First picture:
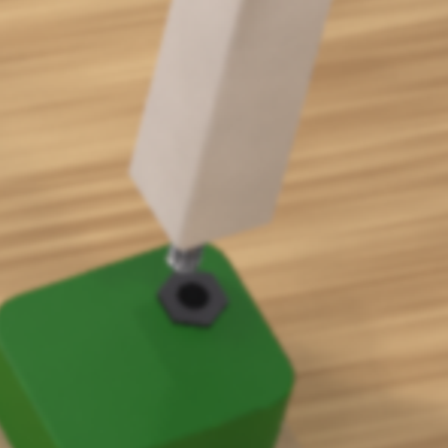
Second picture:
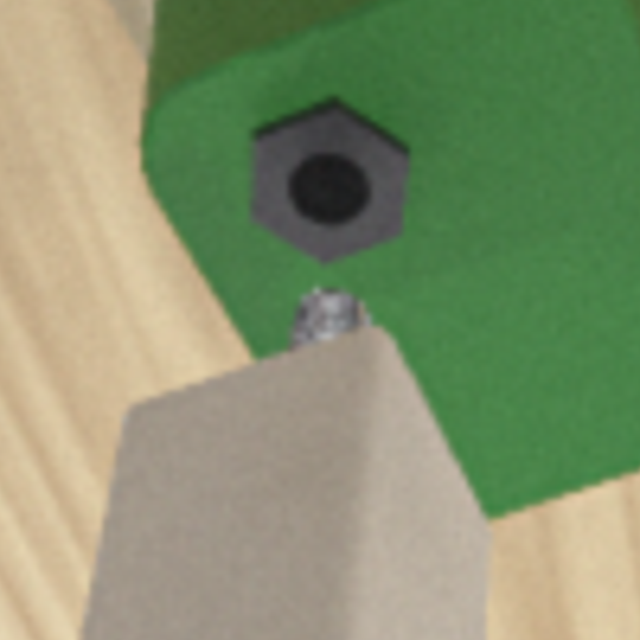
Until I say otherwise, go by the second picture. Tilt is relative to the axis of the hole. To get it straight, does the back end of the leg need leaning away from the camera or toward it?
Away from the camera
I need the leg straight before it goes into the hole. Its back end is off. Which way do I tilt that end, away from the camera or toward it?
Away from the camera.
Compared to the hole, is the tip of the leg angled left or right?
Right.
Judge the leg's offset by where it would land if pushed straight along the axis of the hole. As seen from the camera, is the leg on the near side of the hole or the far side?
far
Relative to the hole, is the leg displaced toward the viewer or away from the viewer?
Away from the viewer
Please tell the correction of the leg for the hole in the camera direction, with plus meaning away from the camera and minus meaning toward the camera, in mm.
-3.4 mm
